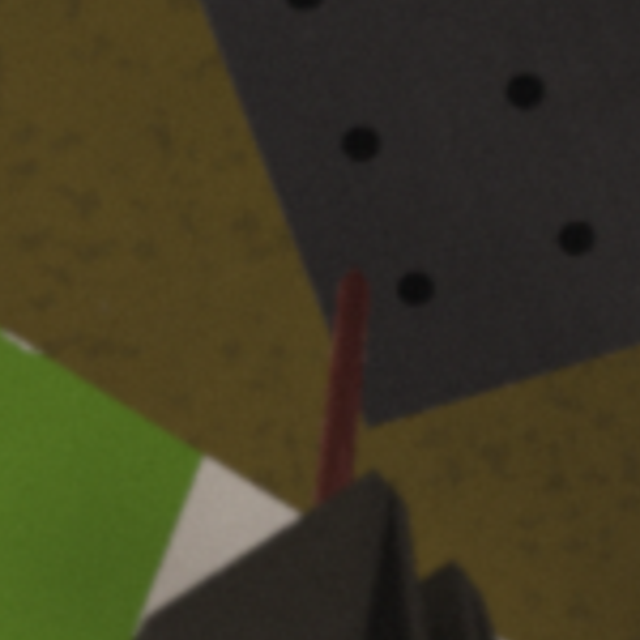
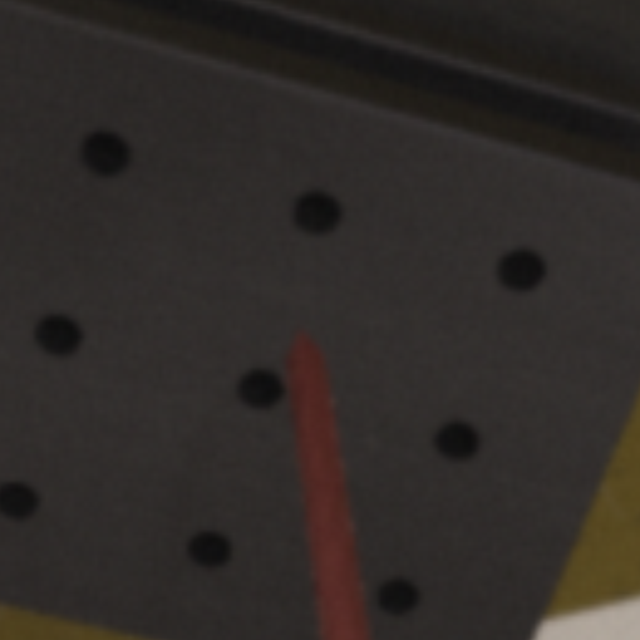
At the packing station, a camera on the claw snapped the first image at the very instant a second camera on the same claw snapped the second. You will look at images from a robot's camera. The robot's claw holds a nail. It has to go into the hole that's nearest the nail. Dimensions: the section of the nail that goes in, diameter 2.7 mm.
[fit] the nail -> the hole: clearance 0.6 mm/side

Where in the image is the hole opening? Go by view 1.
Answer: (361, 144)
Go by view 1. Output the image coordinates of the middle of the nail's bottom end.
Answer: (356, 268)
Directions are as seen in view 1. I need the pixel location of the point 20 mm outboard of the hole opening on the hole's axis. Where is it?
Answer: (367, 253)
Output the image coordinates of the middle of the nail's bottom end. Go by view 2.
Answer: (301, 332)
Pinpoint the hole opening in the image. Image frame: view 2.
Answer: (316, 213)
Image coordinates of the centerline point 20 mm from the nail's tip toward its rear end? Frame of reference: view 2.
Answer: (324, 491)
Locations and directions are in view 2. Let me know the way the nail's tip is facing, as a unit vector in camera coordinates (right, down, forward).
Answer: [-0.13, -0.52, 0.84]
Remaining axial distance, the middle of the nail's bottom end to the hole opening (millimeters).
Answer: 21 mm
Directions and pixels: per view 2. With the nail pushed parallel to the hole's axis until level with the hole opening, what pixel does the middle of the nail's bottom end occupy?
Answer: (316, 198)
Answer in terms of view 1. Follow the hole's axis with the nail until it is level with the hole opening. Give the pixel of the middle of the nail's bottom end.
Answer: (351, 151)
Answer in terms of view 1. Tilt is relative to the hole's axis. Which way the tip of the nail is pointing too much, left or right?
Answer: It points too much to the right.
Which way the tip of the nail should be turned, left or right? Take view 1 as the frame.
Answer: It should be turned to the left.
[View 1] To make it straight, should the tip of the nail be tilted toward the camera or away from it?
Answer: The tip should be tilted 6° toward the camera.
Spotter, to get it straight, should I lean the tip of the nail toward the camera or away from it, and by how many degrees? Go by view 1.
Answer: Toward the camera, 6°
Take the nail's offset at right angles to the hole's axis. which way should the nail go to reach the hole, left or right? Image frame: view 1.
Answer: right
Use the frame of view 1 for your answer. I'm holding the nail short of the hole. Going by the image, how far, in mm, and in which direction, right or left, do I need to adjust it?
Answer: 1 mm, right
